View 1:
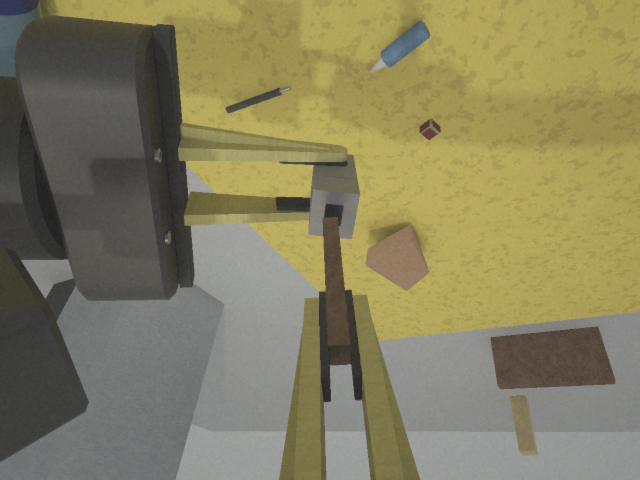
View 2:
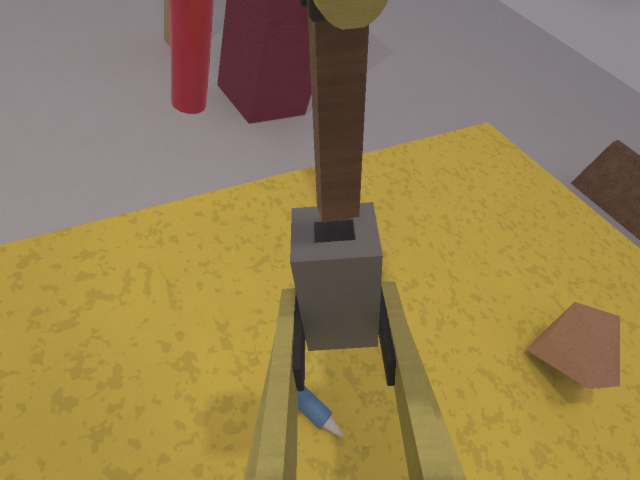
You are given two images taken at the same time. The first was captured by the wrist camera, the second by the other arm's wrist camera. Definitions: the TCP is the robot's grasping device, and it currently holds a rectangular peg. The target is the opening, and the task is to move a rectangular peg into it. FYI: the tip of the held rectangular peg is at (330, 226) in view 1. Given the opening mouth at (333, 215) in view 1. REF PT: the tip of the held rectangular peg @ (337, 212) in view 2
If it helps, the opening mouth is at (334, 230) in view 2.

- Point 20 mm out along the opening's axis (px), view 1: (334, 244)
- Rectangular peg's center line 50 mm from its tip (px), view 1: (338, 332)
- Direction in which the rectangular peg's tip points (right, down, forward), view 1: [-0.02, -0.59, 0.81]
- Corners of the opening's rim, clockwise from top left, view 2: (313, 221), (352, 218), (355, 239), (314, 242)
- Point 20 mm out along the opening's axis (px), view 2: (328, 156)
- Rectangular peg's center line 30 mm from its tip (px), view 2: (337, 70)
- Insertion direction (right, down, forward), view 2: [0.08, 0.69, 0.72]
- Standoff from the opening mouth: 6 mm
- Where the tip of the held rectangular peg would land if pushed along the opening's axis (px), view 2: (339, 232)
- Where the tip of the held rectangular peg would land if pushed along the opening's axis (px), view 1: (330, 217)
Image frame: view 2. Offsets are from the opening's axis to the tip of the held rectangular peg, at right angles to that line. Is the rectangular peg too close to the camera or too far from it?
Too close
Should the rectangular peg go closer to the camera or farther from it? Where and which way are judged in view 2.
Farther
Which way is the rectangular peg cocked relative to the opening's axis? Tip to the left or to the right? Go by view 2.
Left
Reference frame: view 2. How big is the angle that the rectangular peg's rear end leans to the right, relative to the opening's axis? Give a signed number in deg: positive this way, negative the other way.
2.7
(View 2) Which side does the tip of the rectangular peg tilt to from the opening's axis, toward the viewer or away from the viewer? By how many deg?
Toward, 1.7°
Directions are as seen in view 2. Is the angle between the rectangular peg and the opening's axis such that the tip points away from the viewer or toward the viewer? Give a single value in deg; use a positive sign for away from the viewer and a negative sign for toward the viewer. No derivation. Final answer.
-1.7
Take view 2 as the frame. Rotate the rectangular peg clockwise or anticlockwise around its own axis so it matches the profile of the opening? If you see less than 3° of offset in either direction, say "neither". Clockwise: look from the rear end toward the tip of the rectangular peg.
Clockwise
